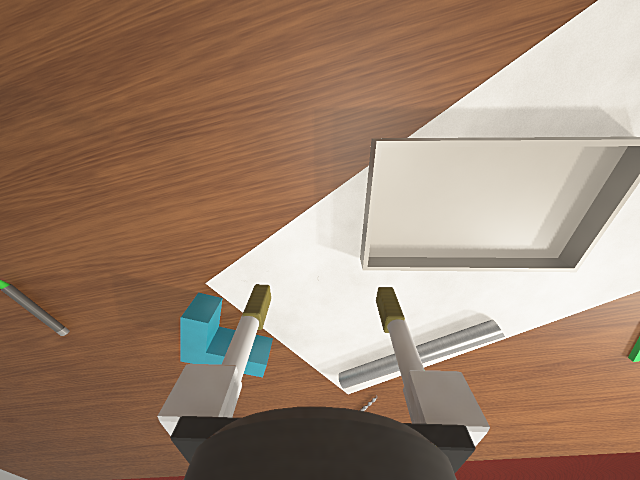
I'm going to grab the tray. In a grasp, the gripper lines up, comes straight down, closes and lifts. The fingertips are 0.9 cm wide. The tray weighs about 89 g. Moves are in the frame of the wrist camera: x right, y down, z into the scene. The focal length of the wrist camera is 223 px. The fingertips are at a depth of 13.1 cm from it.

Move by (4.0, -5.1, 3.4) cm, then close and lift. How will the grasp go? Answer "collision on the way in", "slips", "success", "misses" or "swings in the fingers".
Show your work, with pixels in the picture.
Open fingertips: (334, 212) and (418, 213)
Their height above the table: 2.8 cm
Way in: clear.
Between the pads: nothing. They close 0.9 cm short of it.
Answer: misses

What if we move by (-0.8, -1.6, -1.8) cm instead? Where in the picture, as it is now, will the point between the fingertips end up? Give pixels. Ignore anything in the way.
(307, 269)

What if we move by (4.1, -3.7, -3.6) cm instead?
(420, 225)

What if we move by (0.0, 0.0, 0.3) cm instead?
(323, 291)

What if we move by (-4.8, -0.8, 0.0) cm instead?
(241, 280)

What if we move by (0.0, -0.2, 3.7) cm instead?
(322, 278)

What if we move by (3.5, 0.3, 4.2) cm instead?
(367, 284)

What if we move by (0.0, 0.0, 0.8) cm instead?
(323, 289)

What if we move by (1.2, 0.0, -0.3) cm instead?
(343, 294)
